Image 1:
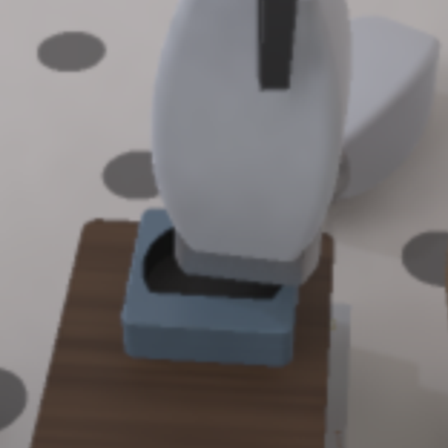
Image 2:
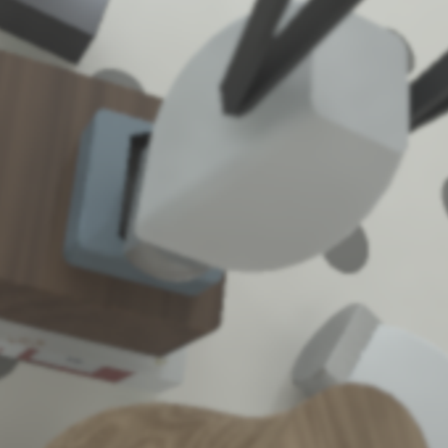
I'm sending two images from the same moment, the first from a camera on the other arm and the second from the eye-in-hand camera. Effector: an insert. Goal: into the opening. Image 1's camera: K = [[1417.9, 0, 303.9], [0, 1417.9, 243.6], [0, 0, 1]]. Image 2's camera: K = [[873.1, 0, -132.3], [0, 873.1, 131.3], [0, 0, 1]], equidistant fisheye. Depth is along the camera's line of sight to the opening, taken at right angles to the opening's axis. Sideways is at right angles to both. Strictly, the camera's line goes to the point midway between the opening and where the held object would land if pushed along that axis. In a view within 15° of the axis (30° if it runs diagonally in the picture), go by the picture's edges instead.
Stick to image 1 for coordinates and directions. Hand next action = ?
Swing the insert's rear end 3° toward the camera, pivoting on its leading end. Twist it 3° counterclockwise, as seen from its rear end. Move the insert 5 mm left. Then push it straight in.

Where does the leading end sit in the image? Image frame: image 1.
(247, 254)

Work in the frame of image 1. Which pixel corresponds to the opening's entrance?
(214, 266)

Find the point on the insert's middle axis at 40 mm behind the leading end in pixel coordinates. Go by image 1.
(256, 54)

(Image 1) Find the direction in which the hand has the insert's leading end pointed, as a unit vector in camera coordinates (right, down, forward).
[-0.06, 0.76, 0.65]

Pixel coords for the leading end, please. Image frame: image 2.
(165, 215)

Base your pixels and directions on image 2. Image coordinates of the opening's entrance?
(160, 194)

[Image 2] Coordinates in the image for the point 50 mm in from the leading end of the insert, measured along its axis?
(339, 90)

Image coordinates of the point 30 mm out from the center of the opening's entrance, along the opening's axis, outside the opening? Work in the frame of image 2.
(238, 119)

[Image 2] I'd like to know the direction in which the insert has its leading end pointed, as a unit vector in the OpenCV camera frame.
[-0.17, 0.40, 0.90]

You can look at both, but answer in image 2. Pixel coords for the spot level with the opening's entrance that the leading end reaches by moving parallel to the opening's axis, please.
(158, 222)

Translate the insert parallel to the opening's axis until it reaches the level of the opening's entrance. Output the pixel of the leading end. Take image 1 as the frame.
(247, 267)

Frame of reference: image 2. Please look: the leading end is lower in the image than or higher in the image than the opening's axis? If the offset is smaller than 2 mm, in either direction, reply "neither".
Lower
